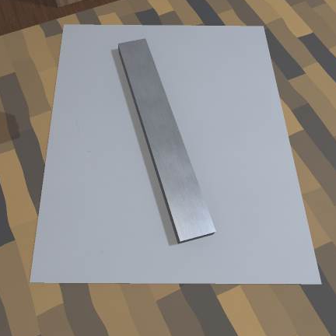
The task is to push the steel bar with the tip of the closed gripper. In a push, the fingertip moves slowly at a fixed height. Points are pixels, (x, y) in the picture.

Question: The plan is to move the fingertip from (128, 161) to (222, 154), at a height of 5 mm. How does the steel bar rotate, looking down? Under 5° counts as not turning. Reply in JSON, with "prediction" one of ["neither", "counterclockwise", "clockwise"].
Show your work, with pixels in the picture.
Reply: In the picture, it goes mostly right.
The center of mass is at (159, 128).
The push's line passes below the center of mass.
Pushing right, below the center of mass, turns it counterclockwise.
Answer: {"prediction": "counterclockwise"}
